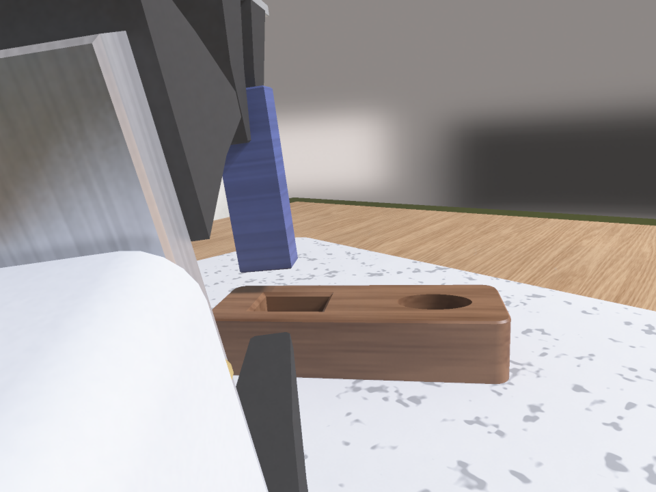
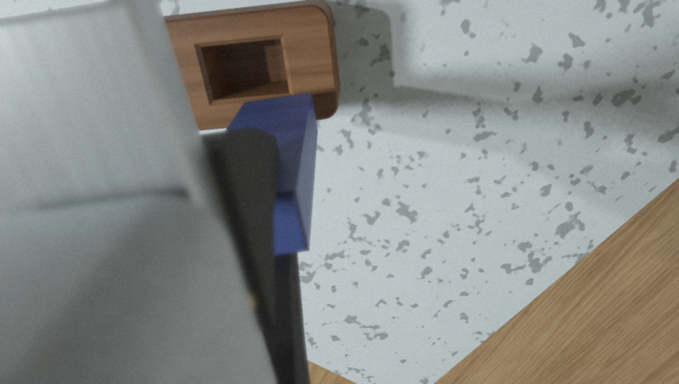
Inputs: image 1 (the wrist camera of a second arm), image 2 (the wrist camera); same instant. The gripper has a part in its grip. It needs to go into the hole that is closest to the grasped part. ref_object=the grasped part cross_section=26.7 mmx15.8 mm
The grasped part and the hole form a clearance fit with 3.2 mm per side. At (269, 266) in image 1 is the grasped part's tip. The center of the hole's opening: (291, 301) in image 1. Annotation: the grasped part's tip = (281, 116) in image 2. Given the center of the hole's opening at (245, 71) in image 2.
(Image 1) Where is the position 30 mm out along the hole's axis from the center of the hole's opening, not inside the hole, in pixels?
(286, 240)

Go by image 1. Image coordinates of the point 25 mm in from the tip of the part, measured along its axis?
(261, 218)

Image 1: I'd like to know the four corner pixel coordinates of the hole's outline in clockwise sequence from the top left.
(265, 293), (329, 293), (321, 310), (251, 309)

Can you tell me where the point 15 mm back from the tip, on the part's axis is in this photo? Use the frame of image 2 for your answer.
(277, 127)

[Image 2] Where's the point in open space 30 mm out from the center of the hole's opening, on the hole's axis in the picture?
(225, 91)

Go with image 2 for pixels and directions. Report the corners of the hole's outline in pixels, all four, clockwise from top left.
(199, 47), (280, 39), (289, 94), (212, 101)

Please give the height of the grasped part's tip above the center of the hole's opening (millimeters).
13

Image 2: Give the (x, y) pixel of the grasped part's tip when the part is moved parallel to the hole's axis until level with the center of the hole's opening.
(286, 106)

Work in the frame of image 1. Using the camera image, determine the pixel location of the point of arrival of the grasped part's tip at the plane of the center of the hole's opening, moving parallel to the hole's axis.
(272, 289)

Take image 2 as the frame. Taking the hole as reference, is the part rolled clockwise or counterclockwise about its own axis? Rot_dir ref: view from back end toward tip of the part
counterclockwise

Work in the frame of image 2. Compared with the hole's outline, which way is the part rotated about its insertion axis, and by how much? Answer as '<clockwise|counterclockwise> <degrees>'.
counterclockwise 2

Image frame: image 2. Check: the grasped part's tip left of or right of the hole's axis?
right

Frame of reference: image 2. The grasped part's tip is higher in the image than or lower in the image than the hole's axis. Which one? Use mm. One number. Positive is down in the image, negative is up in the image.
+15

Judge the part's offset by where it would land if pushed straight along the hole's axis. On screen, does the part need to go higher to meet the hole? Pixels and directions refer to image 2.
Yes

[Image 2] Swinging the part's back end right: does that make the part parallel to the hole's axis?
no

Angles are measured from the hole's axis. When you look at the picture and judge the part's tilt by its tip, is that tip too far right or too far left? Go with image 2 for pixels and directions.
The tip is too far left.

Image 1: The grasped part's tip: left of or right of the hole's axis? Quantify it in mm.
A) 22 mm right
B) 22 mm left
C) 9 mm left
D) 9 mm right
C

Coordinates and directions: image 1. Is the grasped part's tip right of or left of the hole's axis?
left
